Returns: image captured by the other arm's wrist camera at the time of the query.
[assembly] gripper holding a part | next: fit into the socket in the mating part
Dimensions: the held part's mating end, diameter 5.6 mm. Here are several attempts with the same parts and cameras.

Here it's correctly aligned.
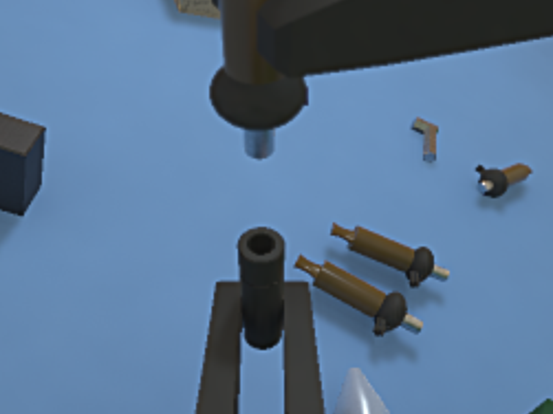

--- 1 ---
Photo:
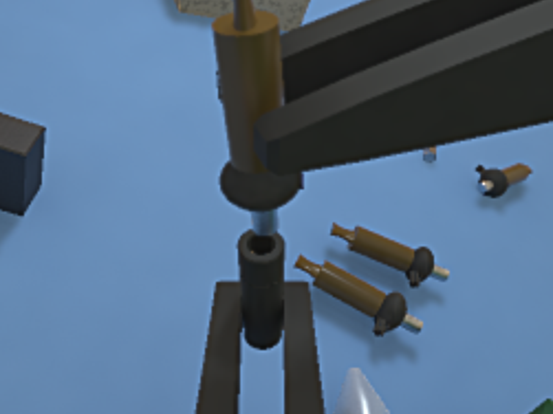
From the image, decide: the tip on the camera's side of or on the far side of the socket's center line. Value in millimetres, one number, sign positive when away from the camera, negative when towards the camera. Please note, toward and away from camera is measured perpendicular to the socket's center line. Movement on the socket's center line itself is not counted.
-0.6
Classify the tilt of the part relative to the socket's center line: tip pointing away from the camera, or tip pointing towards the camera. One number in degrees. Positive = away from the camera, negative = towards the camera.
-8

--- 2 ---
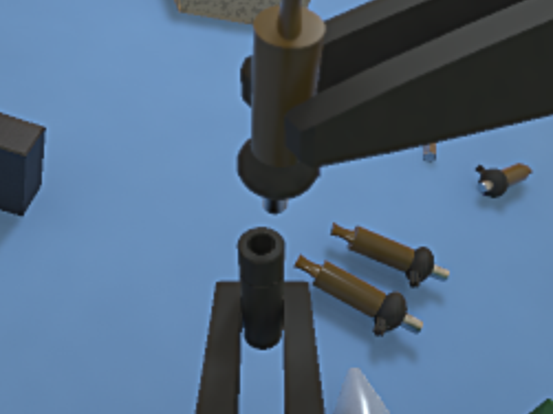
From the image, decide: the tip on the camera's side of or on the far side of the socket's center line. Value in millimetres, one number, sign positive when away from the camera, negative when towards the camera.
+4.2
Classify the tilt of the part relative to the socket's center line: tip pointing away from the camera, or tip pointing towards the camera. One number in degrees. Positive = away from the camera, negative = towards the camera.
+5

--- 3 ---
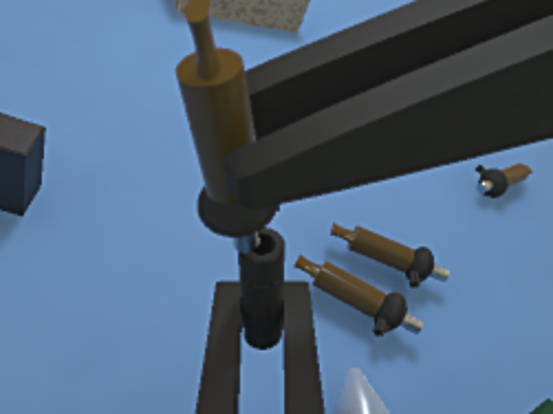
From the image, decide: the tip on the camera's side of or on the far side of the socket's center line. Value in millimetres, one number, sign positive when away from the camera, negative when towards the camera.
-1.4
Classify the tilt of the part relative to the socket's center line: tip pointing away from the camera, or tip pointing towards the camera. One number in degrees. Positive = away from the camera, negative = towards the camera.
-1

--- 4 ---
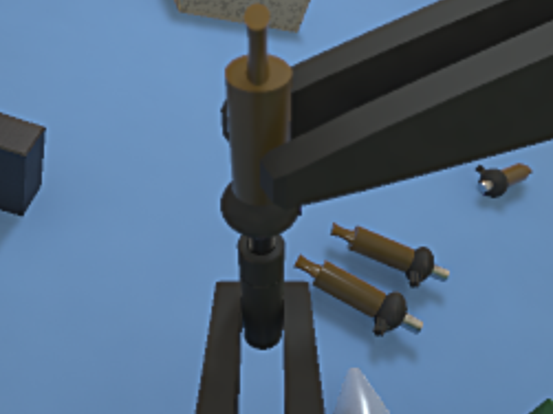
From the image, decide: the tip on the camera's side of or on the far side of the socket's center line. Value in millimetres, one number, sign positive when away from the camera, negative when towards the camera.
-0.1
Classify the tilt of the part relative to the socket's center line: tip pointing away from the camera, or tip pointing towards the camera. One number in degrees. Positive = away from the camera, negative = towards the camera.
0

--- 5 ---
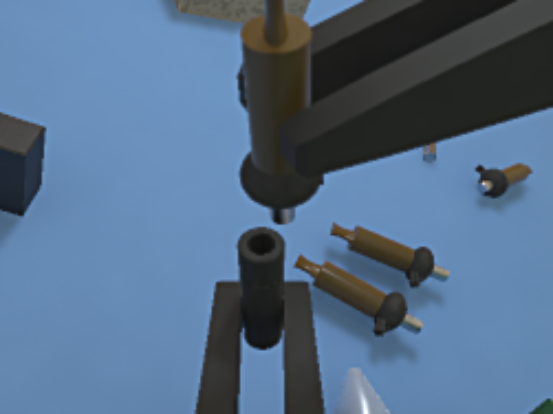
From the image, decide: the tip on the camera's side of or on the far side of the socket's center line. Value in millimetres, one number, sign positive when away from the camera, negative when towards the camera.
+2.3
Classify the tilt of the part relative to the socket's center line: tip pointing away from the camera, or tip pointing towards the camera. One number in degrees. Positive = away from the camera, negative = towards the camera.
+2
